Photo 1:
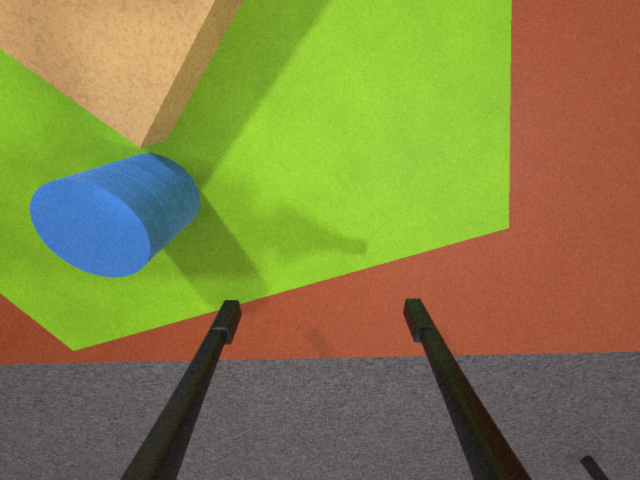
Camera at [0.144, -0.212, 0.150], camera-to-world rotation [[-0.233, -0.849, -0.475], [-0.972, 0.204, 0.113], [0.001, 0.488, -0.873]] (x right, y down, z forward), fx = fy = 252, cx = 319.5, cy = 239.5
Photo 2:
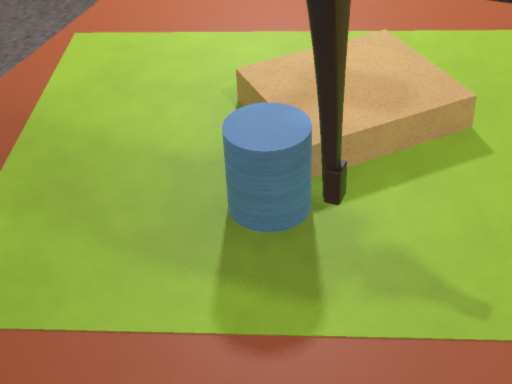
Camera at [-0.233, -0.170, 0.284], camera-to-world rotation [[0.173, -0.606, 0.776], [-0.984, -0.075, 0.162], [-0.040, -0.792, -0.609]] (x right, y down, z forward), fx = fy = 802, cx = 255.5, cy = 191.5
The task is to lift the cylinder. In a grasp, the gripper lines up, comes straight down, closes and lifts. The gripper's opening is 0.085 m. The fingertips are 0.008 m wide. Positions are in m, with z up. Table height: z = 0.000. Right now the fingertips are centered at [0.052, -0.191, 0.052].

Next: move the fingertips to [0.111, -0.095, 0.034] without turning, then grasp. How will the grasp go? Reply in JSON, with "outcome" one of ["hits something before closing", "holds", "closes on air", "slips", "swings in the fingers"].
{"outcome": "holds"}
